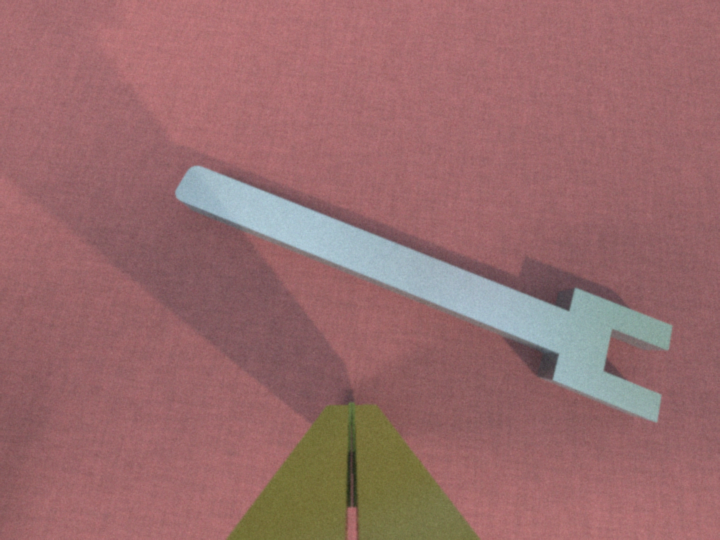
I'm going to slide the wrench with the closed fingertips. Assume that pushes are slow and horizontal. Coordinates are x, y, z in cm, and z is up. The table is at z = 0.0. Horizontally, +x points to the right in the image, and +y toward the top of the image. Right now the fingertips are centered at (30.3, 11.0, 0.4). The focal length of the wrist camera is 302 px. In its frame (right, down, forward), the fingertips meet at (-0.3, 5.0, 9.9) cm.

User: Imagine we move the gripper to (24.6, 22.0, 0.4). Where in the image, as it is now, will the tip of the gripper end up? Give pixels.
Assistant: (212, 128)

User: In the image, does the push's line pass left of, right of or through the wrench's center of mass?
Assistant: Left of it

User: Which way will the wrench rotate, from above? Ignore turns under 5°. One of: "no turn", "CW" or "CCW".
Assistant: CW

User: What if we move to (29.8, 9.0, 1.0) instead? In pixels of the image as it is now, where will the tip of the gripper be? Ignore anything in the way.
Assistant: (336, 505)

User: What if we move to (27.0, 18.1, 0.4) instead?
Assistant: (266, 221)

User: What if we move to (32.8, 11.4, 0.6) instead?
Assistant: (429, 413)
